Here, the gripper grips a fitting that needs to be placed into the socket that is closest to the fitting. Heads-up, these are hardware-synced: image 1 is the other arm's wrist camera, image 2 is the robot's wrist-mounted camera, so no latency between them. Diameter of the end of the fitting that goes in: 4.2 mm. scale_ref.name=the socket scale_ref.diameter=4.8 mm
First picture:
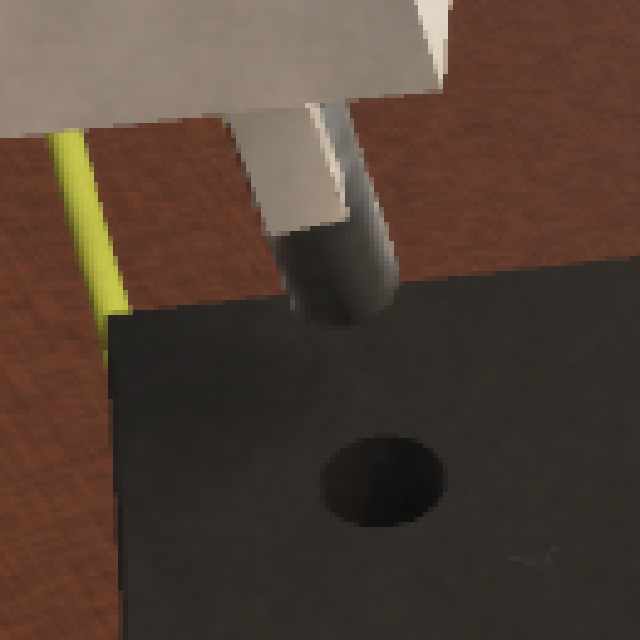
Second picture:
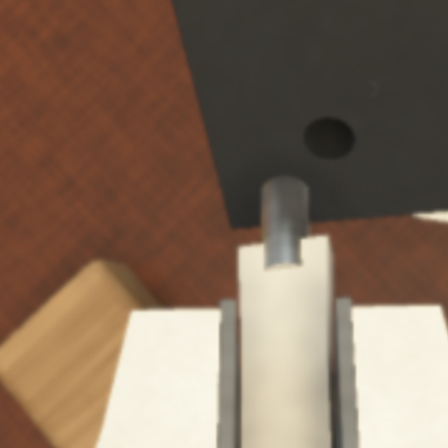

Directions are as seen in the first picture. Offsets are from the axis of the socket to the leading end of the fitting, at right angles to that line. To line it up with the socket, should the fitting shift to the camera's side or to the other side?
the camera's side
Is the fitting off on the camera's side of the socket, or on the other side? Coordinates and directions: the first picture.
the other side
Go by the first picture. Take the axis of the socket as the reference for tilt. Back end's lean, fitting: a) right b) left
b
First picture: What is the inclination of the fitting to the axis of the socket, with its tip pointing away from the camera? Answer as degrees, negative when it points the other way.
5
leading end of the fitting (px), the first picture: (344, 287)
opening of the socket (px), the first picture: (382, 481)
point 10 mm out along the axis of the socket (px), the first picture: (363, 278)
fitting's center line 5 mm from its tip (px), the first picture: (312, 192)
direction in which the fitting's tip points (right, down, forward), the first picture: [0.16, 0.62, 0.76]
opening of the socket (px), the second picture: (329, 138)
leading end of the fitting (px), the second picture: (284, 191)
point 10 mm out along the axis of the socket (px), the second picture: (320, 207)
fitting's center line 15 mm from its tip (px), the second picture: (286, 326)
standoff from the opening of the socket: 7 mm
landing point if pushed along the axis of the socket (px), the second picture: (291, 147)
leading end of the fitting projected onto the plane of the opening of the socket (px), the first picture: (357, 415)
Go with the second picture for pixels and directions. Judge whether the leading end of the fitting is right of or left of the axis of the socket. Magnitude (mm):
3 mm left
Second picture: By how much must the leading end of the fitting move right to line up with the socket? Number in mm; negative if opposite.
3
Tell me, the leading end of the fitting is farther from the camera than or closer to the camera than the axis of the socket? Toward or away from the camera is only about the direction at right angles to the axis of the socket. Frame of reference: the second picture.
farther
